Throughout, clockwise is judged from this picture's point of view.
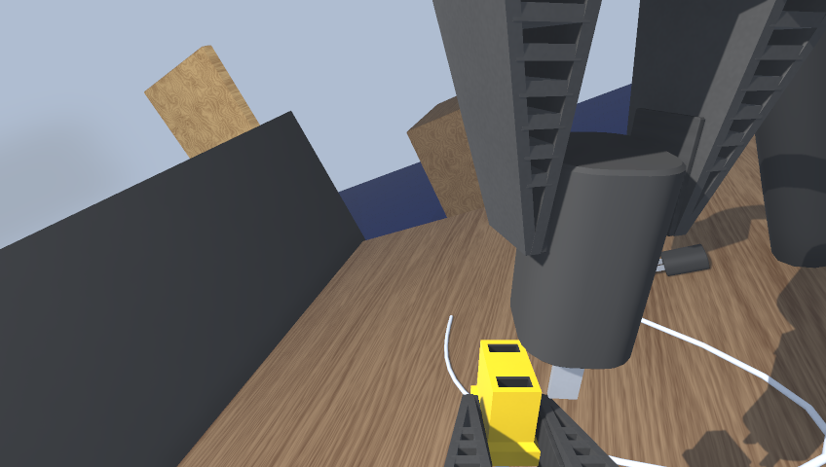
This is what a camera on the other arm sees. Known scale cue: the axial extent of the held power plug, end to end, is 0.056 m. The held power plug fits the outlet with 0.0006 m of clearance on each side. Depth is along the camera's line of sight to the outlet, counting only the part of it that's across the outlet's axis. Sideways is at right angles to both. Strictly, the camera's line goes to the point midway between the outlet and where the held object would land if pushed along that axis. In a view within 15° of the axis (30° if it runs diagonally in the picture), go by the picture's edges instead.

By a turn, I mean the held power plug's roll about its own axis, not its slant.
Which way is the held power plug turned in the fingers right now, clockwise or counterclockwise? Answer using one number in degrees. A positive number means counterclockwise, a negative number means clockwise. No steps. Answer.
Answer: -19
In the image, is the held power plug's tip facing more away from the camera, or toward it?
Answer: Away
